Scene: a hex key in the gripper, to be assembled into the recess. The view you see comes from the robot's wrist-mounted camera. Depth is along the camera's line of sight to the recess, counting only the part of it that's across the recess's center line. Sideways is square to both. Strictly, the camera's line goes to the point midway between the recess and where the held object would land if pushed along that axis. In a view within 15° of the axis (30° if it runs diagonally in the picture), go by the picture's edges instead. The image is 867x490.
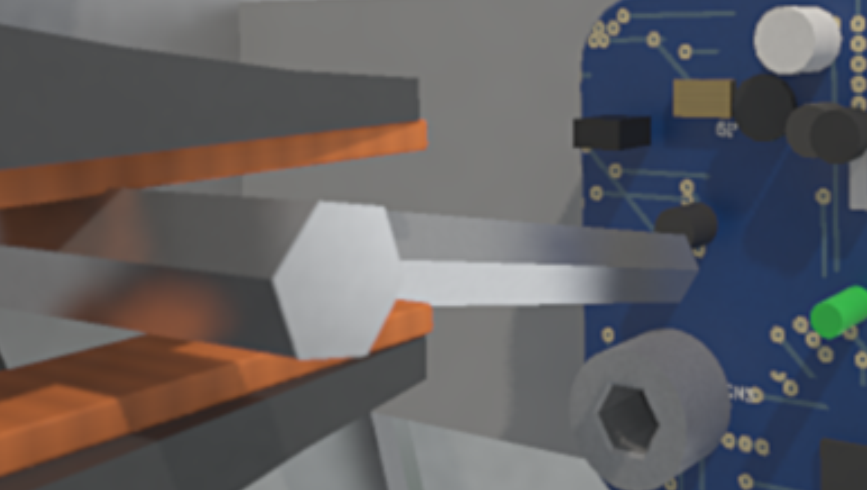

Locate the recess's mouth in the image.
(625, 420)

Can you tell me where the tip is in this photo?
(669, 267)

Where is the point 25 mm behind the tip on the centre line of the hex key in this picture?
(513, 261)

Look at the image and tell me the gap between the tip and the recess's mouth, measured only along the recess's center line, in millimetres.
7.5

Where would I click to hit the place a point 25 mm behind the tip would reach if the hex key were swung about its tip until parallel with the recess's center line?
(512, 322)

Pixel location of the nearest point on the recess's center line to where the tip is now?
(586, 441)

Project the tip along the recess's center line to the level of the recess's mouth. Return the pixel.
(705, 254)

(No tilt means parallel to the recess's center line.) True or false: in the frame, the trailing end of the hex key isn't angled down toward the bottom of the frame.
True

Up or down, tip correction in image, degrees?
Up 10°

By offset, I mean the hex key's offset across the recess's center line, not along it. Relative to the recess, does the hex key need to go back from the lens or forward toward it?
Back from the lens, 18.5 mm.

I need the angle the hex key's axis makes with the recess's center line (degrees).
12
